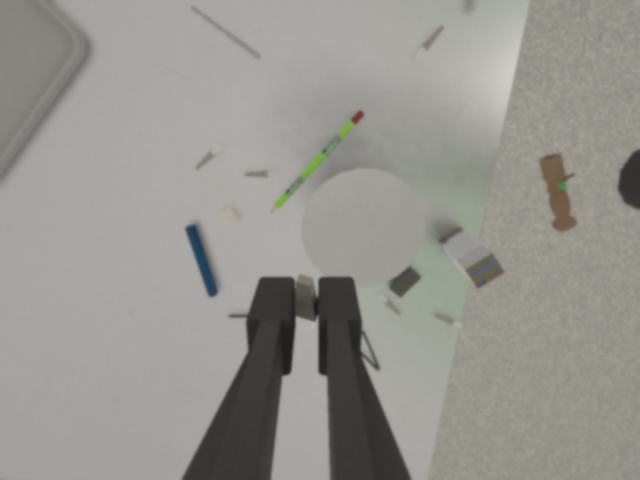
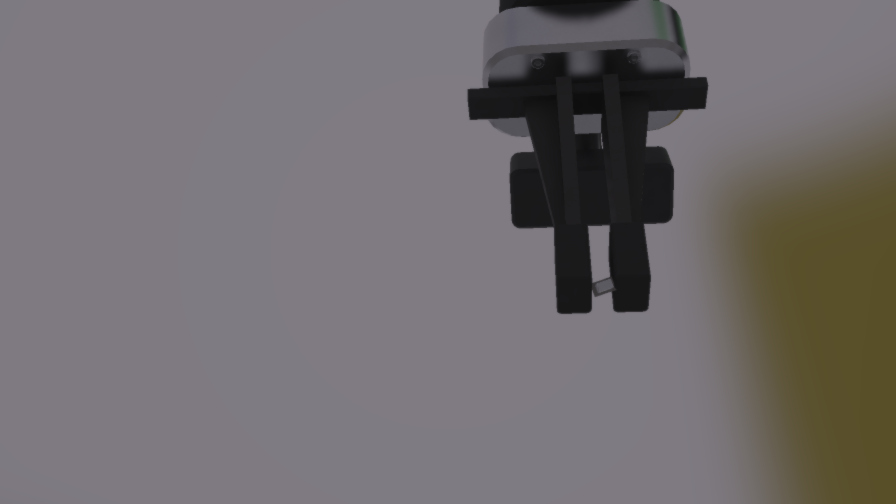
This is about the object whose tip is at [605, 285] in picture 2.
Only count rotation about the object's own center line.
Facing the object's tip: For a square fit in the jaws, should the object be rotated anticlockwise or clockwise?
Clockwise
